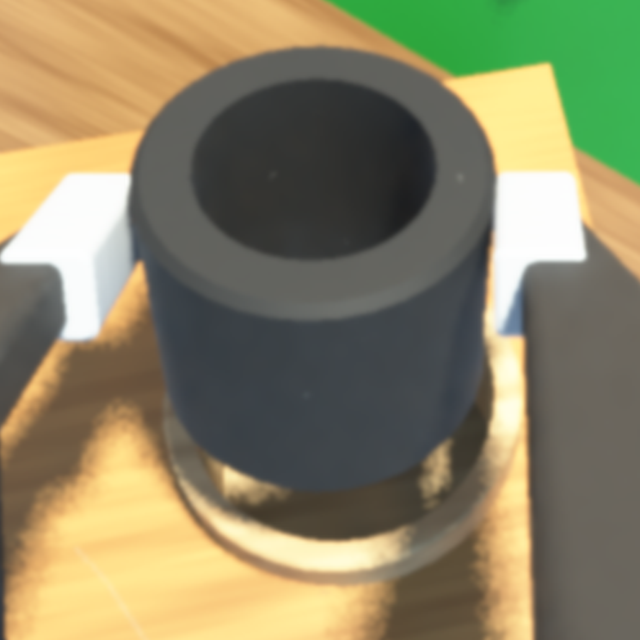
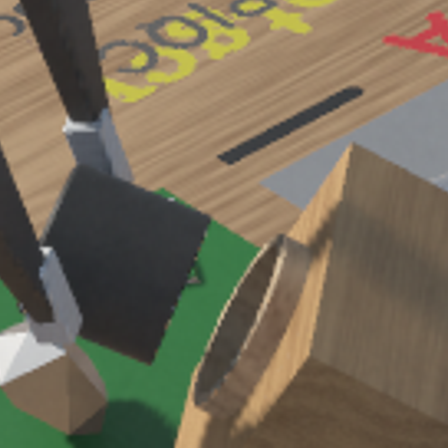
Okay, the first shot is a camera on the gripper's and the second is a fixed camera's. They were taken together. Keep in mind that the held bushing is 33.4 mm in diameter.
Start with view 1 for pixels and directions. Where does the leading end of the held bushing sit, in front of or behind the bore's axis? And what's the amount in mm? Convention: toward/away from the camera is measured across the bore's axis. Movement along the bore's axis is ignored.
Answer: 1 mm in front

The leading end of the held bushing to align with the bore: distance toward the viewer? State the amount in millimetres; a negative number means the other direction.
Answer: -1

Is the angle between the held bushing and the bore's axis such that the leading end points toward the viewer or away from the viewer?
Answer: toward

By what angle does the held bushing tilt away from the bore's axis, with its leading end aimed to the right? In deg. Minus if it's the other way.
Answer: -6

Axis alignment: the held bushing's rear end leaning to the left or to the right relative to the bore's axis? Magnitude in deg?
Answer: 6° right
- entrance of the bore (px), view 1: x=342, y=394
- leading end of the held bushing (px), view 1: x=325, y=352
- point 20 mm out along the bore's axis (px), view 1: x=325, y=317
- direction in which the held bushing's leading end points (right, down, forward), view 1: [-0.06, 0.65, 0.76]
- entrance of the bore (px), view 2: x=237, y=319
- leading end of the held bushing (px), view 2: x=181, y=291
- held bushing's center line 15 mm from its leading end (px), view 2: x=113, y=263
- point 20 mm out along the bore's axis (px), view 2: x=151, y=276
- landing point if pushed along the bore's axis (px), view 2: x=238, y=319
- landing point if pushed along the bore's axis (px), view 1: x=336, y=401
